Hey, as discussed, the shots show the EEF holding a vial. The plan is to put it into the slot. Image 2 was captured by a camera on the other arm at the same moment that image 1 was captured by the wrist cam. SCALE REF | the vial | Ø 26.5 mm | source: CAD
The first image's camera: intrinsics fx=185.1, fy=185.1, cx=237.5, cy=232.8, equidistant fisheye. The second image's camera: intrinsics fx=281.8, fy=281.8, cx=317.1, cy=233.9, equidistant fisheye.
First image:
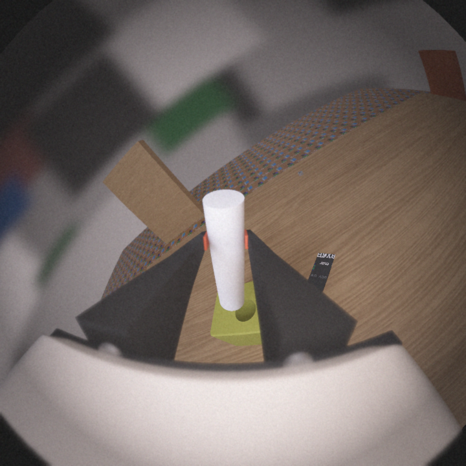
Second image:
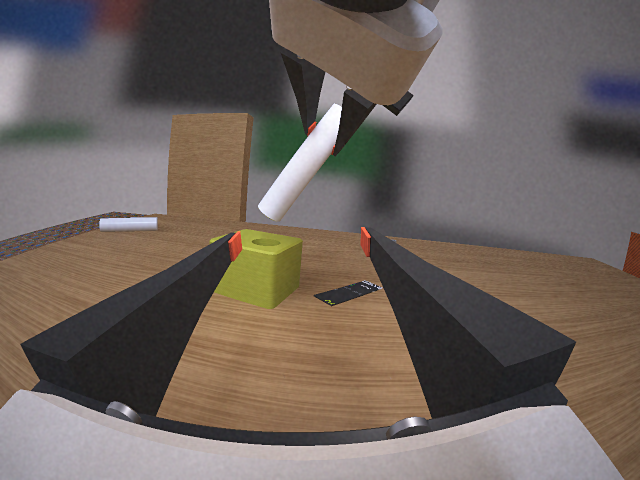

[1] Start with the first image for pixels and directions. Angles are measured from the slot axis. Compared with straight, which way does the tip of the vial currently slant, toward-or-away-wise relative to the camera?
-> Away from the camera
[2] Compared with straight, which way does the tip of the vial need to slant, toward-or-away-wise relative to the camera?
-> Toward the camera
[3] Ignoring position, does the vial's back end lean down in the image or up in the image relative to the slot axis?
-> up
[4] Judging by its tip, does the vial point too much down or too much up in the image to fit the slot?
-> down
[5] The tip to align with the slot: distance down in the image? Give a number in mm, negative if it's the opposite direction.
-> +1
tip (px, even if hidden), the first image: (232, 300)
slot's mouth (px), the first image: (245, 310)
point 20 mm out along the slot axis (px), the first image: (235, 303)
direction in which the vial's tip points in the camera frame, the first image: [0.02, 0.79, 0.62]
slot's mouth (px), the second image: (266, 242)
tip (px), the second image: (268, 213)
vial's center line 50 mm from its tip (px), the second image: (299, 172)
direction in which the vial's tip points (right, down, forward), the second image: [-0.60, 0.76, 0.25]
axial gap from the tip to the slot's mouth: 29 mm
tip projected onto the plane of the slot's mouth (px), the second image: (267, 242)
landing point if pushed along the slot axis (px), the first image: (246, 310)
